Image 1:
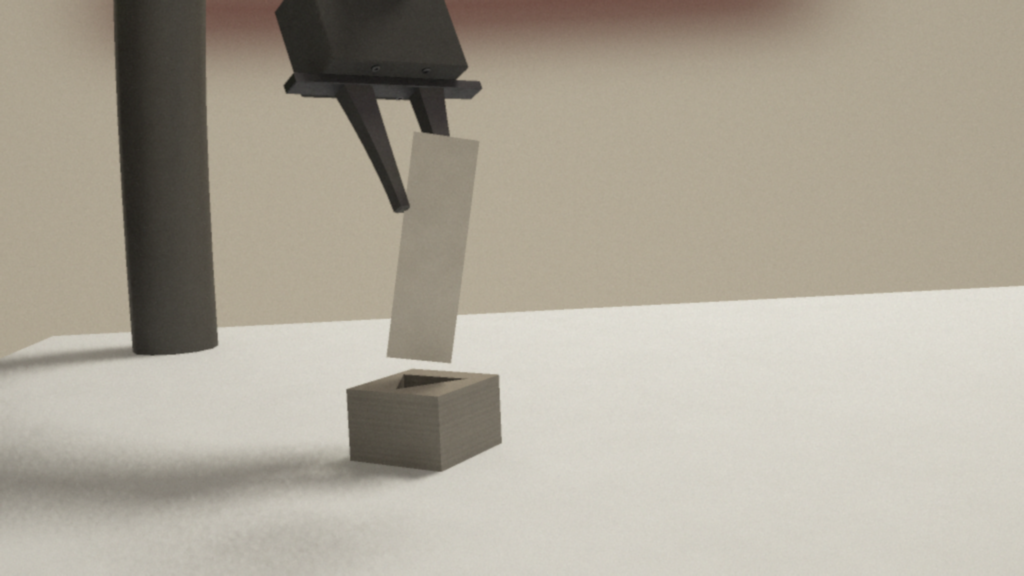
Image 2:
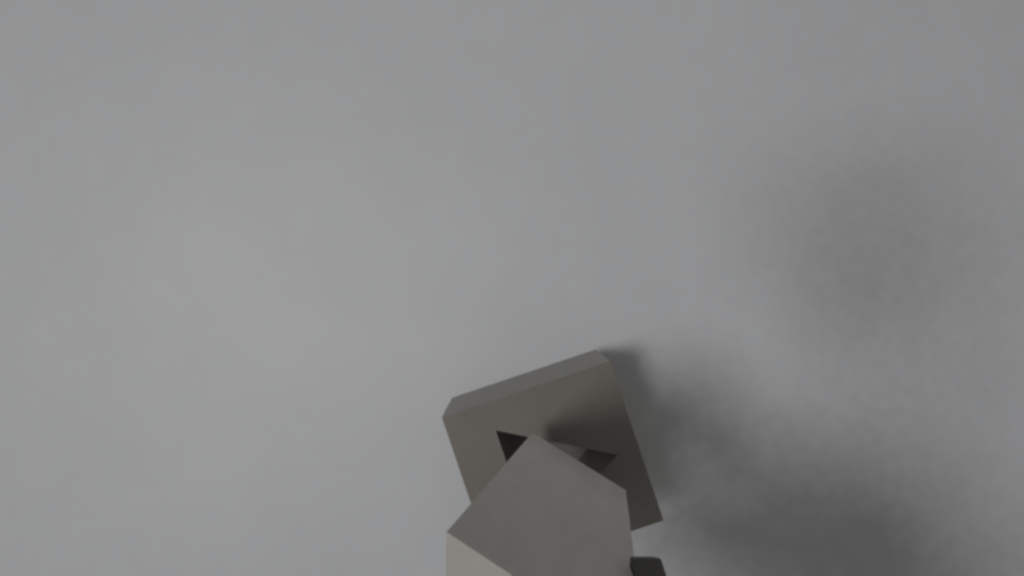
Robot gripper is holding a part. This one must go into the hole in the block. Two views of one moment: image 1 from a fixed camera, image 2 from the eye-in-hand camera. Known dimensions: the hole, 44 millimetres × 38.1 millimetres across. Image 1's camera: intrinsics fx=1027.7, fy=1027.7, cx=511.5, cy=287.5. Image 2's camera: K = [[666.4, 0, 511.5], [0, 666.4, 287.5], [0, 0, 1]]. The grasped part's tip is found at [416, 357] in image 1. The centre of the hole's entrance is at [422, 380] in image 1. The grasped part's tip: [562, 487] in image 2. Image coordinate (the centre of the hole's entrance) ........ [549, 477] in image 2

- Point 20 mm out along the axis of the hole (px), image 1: [420, 345]
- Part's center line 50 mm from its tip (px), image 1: [427, 267]
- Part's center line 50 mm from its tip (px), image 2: [550, 528]
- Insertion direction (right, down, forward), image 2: [0.00, -0.01, 1.00]
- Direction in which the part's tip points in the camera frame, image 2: [0.14, 0.09, 0.99]
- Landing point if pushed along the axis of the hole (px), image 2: [559, 475]
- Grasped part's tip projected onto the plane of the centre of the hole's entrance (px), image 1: [417, 381]
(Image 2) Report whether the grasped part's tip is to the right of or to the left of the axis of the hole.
Right
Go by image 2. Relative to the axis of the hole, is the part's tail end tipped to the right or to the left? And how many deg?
Left, 7°
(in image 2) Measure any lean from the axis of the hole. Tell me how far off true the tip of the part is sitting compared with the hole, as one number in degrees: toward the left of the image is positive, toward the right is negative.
-7°
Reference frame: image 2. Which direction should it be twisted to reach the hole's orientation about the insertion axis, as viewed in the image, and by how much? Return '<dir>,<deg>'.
counterclockwise,19
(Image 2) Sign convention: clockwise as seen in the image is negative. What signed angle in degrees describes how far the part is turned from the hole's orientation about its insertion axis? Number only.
-19
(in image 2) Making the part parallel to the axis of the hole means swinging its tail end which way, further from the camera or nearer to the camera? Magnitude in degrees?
Further, 7°
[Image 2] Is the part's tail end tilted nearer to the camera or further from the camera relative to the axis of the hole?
Nearer
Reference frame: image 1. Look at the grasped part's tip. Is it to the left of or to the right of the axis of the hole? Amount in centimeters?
Left, 0.26 cm
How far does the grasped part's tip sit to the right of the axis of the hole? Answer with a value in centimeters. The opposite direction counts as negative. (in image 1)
-0.26
